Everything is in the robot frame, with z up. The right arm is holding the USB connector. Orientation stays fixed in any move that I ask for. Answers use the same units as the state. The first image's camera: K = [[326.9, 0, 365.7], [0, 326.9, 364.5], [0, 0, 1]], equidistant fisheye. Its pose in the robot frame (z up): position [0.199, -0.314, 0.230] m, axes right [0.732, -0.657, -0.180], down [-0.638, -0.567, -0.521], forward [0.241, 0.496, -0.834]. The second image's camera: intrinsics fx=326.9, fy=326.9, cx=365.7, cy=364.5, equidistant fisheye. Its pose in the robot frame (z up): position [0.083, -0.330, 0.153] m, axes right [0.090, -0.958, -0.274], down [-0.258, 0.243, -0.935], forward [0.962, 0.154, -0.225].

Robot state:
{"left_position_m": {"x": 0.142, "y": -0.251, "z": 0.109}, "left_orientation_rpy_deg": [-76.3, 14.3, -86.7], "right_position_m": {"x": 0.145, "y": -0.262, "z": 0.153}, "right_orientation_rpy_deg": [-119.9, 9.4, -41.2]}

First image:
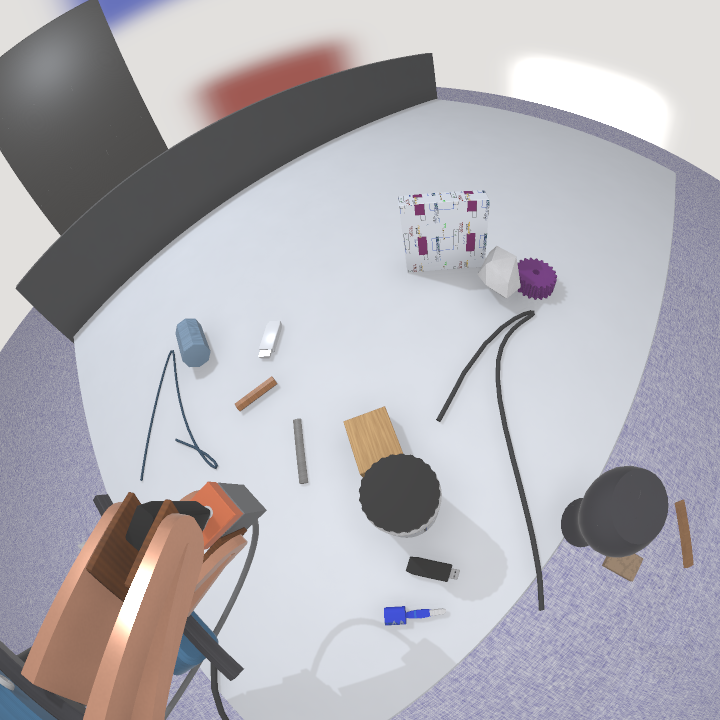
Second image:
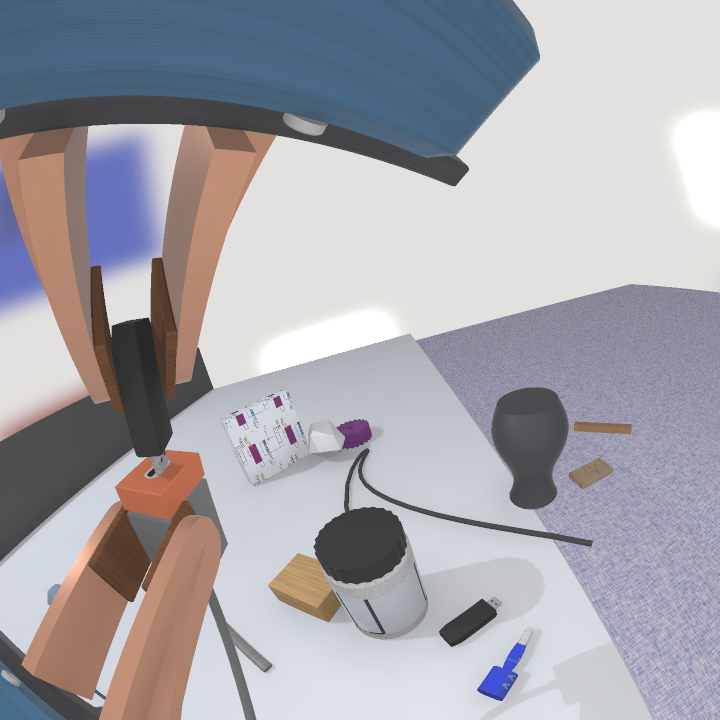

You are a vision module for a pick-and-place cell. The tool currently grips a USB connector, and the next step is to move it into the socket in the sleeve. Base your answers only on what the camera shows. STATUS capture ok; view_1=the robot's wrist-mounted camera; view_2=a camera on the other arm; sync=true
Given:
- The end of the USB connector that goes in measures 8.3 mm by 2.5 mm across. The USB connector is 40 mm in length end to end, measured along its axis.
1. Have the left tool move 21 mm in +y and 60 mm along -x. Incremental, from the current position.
{"x": -0.060, "y": 0.021, "z": 0.000}
